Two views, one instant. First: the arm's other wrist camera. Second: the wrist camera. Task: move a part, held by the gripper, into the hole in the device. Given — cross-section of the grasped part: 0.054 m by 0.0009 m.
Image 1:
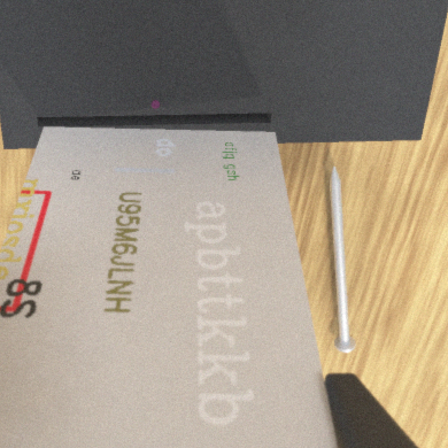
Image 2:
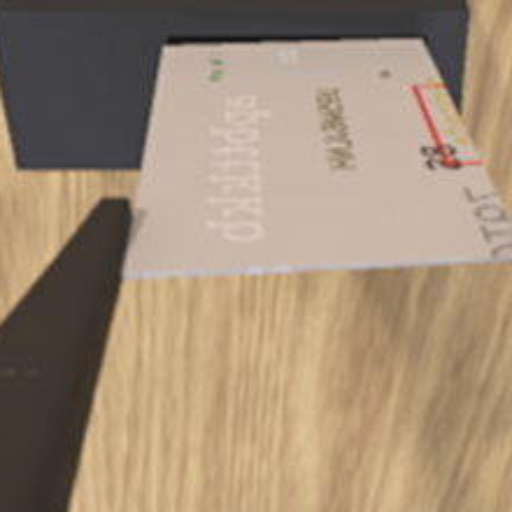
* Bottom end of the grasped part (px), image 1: (159, 130)
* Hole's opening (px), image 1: (155, 120)
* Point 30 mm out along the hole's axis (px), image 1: (161, 181)
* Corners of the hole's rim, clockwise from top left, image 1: (36, 117), (271, 112), (270, 122), (37, 127)
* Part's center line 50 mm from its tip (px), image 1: (148, 279)
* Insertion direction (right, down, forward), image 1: [-0.07, -0.49, 0.87]
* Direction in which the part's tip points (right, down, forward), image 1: [0.02, -0.58, 0.81]
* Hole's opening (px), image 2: (297, 41)
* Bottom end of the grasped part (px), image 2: (293, 44)
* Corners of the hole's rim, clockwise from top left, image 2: (166, 36), (428, 36), (427, 46), (168, 46)
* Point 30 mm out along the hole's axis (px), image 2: (293, 112)
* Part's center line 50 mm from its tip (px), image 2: (309, 149)
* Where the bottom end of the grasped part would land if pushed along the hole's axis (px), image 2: (294, 36)
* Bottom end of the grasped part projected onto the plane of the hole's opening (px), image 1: (158, 124)
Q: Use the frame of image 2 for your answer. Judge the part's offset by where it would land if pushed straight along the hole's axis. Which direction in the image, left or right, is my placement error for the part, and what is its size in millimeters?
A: Left, 0.8 mm
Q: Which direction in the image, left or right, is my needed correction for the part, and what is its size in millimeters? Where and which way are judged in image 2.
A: Right, 0.8 mm
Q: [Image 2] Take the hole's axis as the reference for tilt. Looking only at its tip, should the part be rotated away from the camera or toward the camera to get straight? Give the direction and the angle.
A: Toward the camera, 6°
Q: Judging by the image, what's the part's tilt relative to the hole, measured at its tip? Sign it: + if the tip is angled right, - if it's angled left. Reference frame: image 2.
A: -4°
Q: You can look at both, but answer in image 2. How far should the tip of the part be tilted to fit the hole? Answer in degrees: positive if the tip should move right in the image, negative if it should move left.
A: +4°
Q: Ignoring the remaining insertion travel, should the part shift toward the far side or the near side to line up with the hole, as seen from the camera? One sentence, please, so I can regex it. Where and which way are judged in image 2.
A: It should shift toward the far side.
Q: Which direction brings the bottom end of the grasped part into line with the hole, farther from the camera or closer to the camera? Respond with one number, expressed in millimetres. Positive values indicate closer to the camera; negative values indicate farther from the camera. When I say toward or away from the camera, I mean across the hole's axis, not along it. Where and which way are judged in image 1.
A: 1.2
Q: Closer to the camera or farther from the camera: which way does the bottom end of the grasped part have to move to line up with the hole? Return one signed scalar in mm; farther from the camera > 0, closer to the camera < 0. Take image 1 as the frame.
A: -1.2
